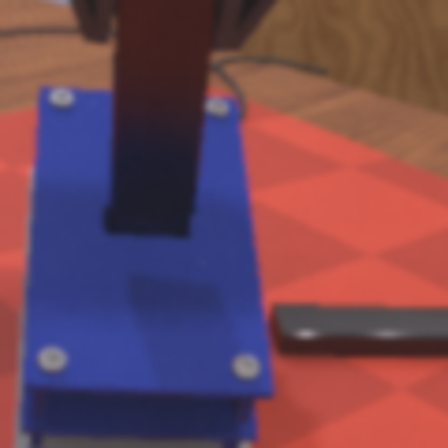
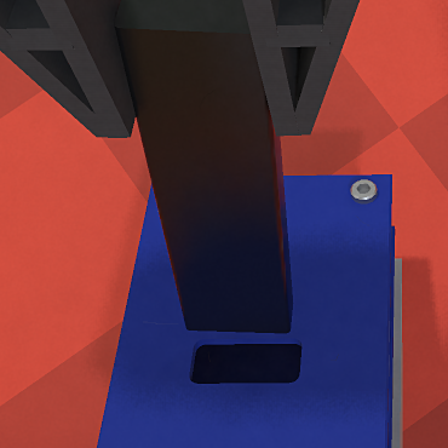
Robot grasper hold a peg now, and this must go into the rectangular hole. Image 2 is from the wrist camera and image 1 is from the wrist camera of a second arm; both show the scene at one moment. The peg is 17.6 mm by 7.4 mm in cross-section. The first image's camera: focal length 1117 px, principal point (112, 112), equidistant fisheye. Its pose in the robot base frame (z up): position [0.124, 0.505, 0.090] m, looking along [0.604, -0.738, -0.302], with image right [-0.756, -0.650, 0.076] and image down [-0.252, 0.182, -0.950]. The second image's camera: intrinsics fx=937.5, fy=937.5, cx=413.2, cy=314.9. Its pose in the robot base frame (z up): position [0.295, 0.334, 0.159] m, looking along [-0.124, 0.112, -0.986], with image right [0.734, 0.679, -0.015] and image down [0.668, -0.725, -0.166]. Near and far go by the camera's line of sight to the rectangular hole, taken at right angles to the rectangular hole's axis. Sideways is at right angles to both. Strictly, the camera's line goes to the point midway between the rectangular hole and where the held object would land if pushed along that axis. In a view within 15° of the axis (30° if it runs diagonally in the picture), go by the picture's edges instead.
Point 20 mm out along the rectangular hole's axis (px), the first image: (158, 155)
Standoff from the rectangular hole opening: 9.4 mm

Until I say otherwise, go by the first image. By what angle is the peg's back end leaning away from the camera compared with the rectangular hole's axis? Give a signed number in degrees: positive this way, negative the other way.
-4

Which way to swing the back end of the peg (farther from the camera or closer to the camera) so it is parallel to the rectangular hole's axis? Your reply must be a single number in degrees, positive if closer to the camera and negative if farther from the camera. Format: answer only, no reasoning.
-4
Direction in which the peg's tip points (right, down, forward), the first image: [-0.02, 0.71, 0.71]
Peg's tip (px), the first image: (152, 202)
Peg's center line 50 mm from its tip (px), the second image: (203, 80)
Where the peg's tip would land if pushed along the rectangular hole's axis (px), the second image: (249, 343)
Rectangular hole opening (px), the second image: (246, 360)
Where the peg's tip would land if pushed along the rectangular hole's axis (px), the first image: (147, 232)
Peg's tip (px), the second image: (240, 314)
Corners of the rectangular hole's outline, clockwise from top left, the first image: (102, 203), (190, 207), (193, 238), (103, 234)
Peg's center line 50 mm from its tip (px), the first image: (163, 19)

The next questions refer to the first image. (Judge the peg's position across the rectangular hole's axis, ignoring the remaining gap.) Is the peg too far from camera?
No

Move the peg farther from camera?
Yes
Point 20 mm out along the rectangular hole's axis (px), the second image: (225, 295)
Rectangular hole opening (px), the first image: (147, 220)
